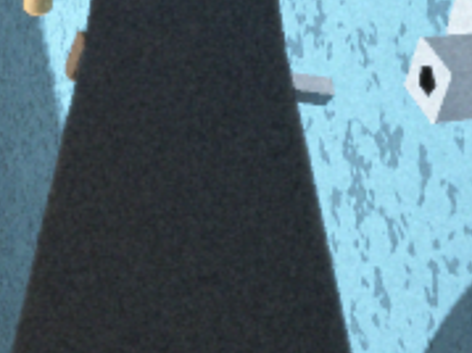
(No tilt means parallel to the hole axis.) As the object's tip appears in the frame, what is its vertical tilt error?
Tip tilted down

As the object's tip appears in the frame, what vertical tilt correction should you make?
Tip tilted up

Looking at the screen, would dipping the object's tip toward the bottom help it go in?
No

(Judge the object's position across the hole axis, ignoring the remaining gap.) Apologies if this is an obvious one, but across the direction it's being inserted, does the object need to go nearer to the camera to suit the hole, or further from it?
nearer

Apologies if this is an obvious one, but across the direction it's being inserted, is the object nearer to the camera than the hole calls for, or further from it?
further

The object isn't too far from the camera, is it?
Yes, it is.

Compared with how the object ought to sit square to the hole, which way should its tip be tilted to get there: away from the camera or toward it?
Toward it
